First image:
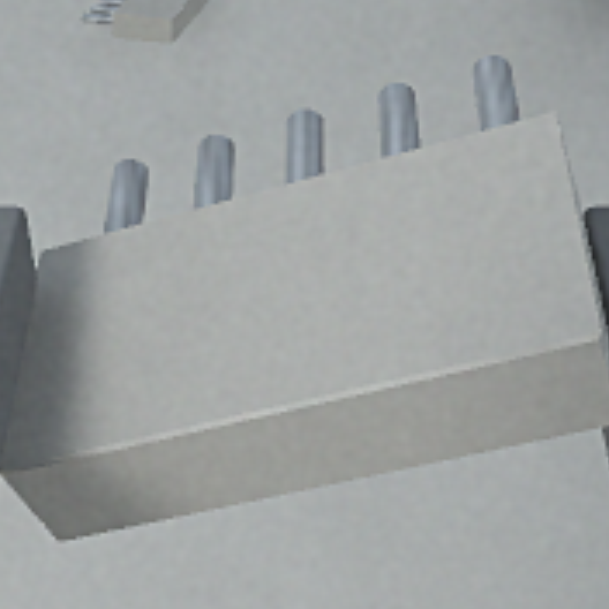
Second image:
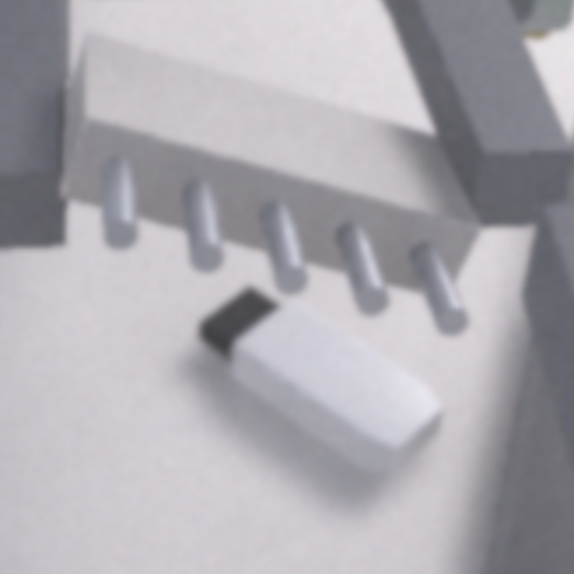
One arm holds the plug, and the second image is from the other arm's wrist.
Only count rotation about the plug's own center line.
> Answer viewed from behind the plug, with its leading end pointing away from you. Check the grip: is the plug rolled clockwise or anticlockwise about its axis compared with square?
anticlockwise

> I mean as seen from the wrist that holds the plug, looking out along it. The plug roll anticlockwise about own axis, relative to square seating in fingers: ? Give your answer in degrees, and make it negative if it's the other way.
20

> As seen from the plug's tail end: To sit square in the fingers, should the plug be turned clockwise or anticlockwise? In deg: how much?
20° clockwise

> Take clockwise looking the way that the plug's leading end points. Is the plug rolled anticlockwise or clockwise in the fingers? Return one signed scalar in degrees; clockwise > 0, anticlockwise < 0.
-20

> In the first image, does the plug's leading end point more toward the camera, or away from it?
away
